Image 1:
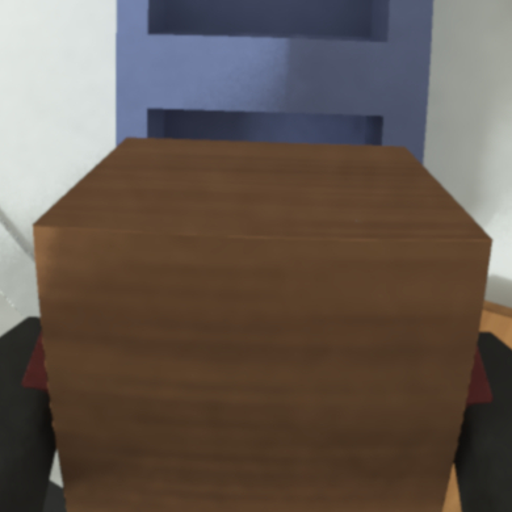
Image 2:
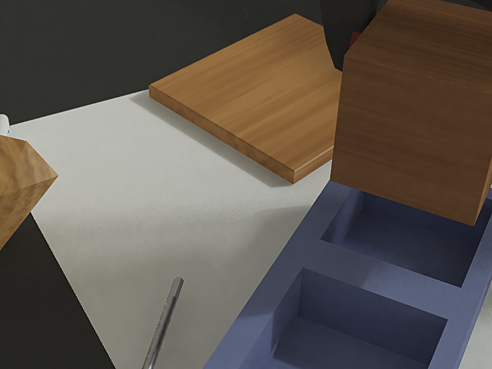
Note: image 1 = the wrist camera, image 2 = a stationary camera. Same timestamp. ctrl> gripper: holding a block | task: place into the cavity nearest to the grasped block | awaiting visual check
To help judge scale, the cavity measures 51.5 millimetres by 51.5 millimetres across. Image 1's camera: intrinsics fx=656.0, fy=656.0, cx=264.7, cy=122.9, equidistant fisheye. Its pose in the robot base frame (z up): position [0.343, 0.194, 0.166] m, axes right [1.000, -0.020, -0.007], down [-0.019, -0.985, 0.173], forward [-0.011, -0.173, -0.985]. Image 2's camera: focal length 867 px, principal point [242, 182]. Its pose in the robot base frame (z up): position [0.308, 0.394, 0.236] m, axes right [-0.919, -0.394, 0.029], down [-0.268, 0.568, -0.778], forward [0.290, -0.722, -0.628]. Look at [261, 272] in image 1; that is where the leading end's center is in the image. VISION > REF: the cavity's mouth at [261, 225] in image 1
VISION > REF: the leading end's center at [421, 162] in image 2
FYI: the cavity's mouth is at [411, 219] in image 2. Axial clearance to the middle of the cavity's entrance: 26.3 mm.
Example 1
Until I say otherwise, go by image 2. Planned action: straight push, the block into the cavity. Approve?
Yes. It's lined up and straight, so guide it straight in.

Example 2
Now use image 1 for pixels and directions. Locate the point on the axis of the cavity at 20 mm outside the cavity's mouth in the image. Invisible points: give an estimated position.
[260, 258]

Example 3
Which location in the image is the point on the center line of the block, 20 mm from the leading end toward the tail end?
[259, 321]

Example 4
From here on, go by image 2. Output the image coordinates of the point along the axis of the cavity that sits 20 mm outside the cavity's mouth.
[419, 177]

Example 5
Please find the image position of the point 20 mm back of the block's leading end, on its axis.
[431, 115]

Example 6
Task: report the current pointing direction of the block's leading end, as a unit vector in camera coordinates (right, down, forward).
[-0.03, 0.78, 0.63]

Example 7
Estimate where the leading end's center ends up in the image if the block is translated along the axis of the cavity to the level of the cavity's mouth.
[410, 219]

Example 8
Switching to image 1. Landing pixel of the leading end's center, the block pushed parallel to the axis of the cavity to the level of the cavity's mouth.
[262, 226]
